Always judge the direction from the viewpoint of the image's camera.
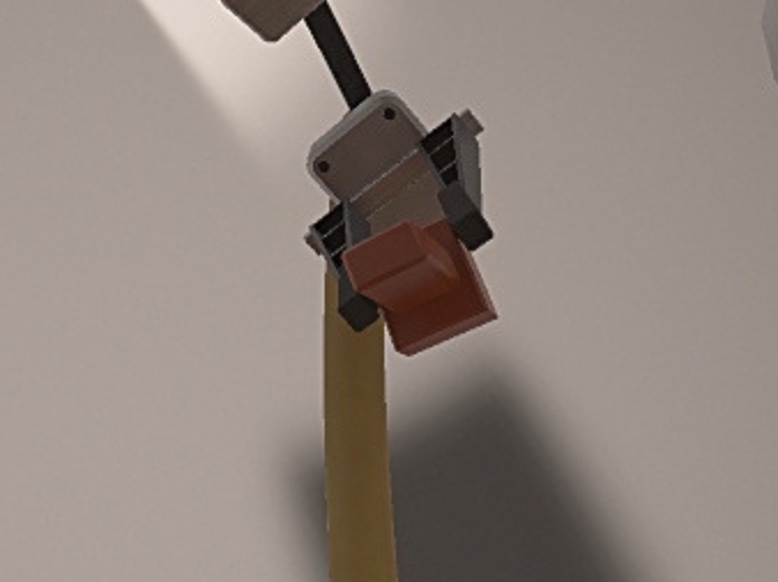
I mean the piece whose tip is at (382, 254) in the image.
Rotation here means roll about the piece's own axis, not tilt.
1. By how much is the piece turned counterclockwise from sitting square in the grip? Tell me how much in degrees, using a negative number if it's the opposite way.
-10
